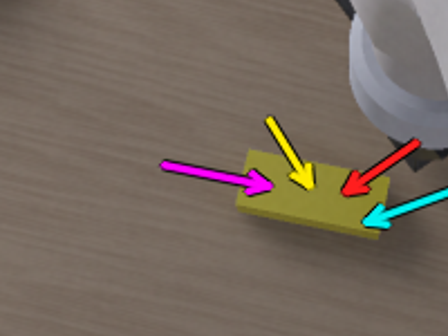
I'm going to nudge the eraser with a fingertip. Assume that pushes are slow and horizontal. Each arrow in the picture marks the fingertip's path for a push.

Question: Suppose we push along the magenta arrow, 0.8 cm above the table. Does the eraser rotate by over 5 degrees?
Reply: No
